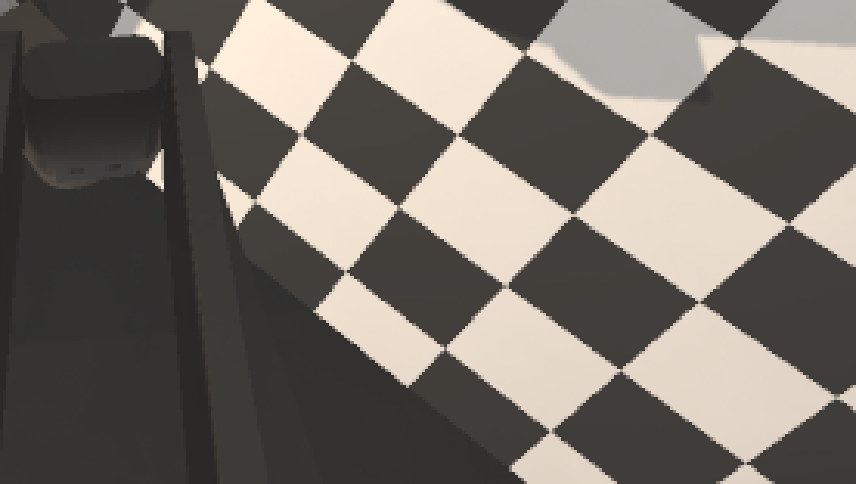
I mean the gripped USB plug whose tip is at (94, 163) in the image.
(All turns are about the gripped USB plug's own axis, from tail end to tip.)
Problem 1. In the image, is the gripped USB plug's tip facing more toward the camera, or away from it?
away

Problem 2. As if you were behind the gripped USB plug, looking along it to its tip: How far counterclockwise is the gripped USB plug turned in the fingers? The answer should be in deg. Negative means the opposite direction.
5

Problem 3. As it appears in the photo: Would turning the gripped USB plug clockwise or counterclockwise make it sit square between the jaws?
clockwise

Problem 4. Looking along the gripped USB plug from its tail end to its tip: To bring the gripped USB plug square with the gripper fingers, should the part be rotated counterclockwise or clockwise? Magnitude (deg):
5° clockwise
